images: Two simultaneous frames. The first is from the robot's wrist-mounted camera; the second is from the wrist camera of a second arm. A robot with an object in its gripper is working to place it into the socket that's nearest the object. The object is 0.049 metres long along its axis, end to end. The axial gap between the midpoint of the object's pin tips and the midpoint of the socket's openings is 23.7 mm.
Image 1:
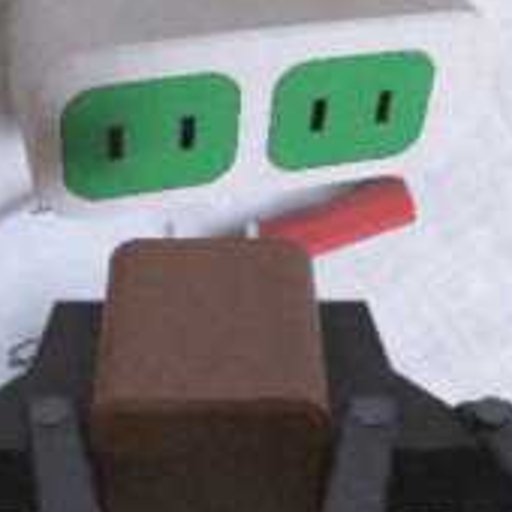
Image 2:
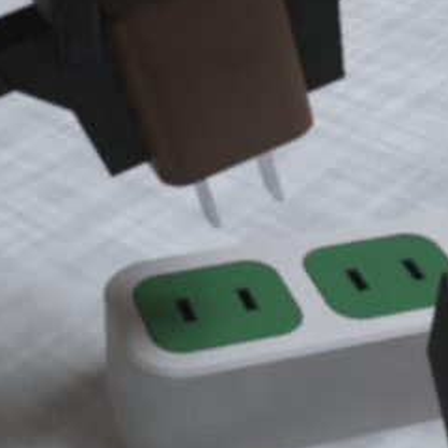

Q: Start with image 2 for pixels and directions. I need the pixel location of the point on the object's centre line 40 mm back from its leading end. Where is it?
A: [183, 13]
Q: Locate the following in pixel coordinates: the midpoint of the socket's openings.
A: [216, 304]
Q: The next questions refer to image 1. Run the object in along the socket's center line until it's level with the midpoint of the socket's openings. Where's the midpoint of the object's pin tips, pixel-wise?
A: [173, 144]
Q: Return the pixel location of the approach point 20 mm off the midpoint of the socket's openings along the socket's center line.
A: [181, 216]
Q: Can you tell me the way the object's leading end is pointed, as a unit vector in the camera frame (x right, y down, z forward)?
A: [0.00, -0.64, 0.77]
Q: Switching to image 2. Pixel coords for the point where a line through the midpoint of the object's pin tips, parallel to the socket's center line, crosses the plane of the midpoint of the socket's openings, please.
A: [238, 307]
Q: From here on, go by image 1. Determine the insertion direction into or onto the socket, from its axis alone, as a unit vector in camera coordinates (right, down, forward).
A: [-0.27, -0.70, 0.66]
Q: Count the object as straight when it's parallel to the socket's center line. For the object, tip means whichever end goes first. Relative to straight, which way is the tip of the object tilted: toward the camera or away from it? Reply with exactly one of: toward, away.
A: away
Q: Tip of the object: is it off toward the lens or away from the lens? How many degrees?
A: Away from the lens, 11°
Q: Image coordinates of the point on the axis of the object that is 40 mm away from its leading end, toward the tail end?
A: [210, 427]
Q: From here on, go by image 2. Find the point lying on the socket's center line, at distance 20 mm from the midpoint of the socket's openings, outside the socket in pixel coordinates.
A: [220, 221]
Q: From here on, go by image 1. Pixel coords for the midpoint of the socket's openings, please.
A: [151, 138]
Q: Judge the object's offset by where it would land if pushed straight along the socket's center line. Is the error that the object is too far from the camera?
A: Yes
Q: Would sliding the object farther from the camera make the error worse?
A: Yes
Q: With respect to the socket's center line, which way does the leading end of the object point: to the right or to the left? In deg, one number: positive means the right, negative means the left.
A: +13
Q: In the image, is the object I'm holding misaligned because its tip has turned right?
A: Yes
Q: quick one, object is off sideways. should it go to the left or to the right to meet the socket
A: to the left
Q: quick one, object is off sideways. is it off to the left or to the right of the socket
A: to the right
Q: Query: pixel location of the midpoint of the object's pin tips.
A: [210, 237]
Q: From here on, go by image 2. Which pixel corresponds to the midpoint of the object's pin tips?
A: [244, 208]
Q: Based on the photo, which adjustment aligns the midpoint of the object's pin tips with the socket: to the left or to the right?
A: Left
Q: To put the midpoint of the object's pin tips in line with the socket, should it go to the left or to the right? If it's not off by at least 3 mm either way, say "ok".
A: Left
